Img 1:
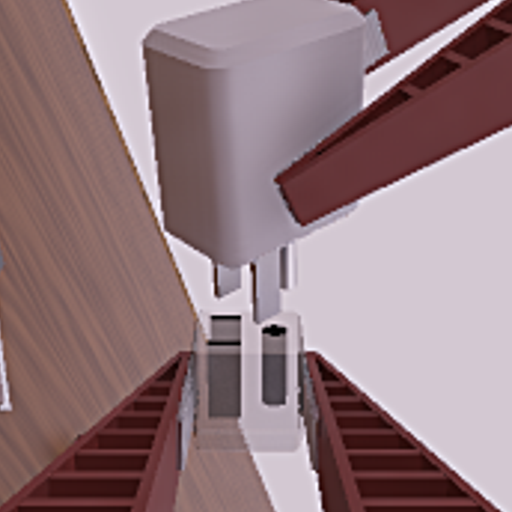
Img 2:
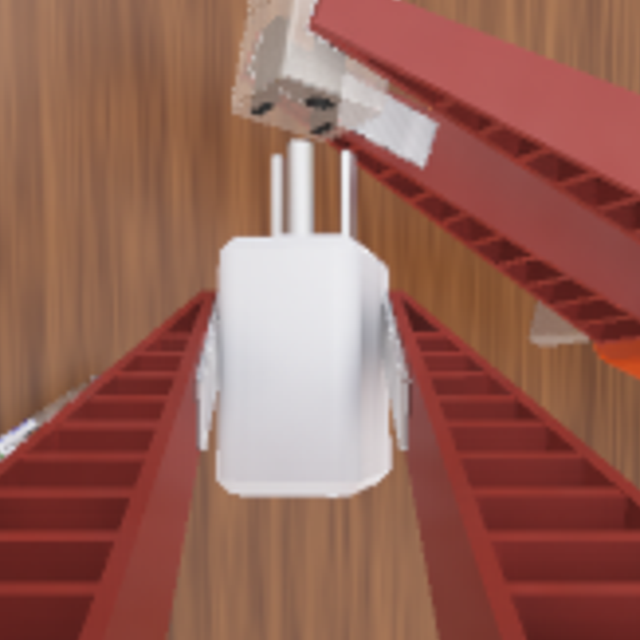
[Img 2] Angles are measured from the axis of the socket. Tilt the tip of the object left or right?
Right
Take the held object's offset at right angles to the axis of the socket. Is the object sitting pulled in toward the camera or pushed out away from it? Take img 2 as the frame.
Pulled in toward the camera, 3.4 mm.
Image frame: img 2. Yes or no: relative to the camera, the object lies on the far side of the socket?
No
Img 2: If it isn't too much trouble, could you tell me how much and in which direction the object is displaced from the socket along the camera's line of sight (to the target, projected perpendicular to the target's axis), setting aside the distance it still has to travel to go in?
3.4 mm toward the camera
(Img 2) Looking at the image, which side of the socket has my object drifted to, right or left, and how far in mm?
Right, 1.6 mm
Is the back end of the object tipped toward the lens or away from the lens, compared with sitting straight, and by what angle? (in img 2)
Away from the lens, 6.8°
